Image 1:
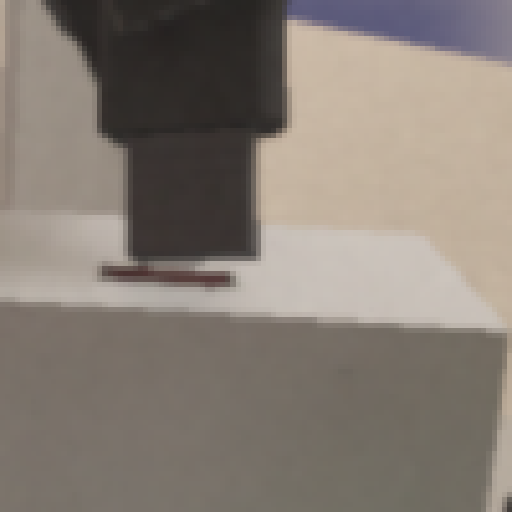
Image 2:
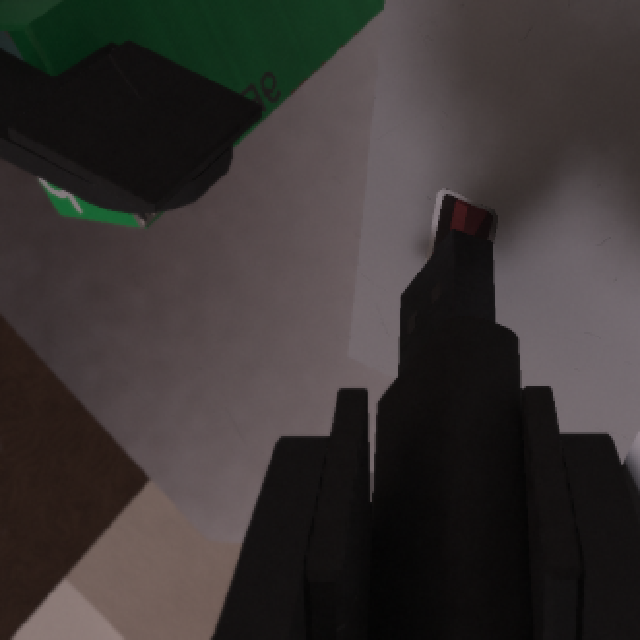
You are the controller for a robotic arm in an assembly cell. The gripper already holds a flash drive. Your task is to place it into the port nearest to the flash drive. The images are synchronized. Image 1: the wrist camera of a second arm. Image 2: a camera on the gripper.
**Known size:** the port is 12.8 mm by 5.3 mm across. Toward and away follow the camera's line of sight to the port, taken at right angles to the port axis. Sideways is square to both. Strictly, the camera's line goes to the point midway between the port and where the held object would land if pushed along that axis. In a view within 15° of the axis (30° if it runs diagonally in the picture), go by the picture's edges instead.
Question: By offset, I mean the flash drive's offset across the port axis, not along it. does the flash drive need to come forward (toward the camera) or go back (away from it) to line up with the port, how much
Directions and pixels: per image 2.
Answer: forward, 2.3 mm

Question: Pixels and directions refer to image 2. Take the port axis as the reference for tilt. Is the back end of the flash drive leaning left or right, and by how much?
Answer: Right, 24°

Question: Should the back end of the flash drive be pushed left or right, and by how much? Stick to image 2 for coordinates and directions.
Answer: Left, 24°

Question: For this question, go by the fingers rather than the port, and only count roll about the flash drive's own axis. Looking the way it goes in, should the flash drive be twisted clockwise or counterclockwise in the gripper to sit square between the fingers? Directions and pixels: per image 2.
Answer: It should be twisted counterclockwise in the gripper.

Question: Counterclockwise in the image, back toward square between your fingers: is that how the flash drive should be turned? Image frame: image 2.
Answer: Yes

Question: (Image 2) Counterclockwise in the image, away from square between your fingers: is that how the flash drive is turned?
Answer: No

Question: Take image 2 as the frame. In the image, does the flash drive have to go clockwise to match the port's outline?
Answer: No.

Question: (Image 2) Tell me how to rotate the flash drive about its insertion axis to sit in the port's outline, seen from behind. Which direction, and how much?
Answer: Counterclockwise, 19 degrees
